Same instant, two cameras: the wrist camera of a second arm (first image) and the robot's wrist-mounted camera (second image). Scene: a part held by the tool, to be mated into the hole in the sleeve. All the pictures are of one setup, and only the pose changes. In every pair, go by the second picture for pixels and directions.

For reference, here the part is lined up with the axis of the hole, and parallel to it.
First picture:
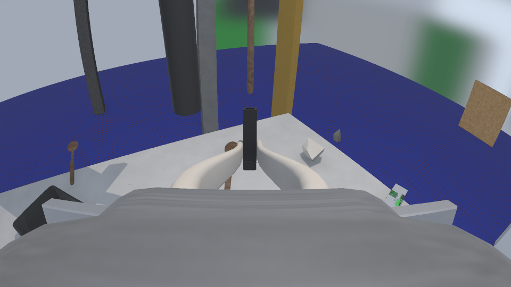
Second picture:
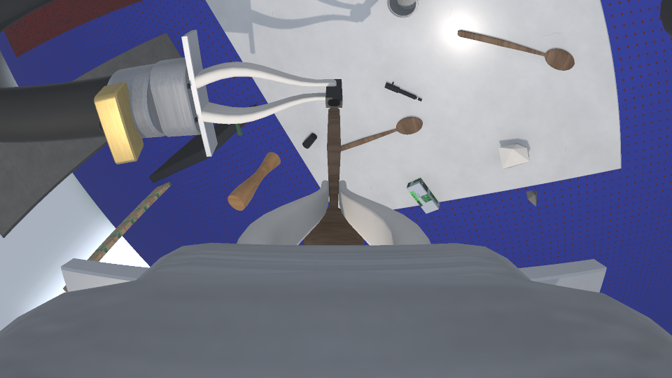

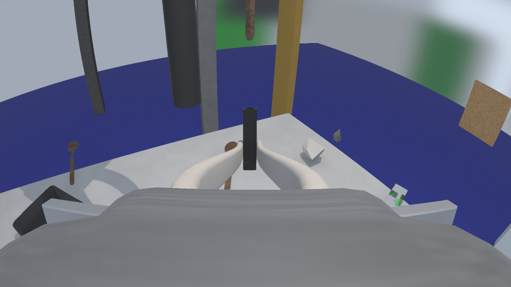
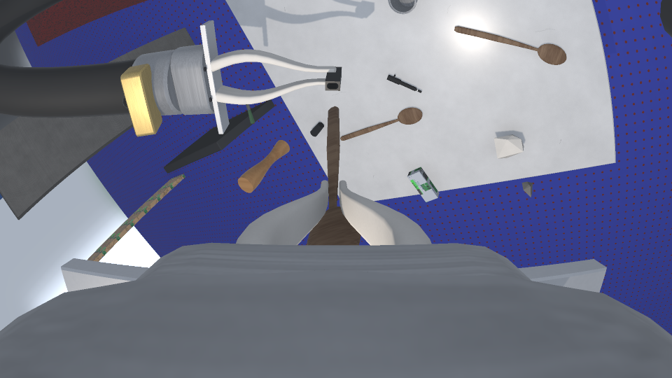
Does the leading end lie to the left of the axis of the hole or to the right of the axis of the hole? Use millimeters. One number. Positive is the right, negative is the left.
+4
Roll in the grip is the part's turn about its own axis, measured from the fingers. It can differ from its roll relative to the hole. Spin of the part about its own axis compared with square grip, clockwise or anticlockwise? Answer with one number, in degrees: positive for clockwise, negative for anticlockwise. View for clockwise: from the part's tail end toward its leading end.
-25
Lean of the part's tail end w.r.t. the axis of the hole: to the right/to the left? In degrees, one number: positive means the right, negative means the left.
+3
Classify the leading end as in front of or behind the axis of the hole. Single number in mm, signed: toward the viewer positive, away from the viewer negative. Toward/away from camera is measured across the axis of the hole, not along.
+1
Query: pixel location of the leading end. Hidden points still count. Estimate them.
(333, 108)
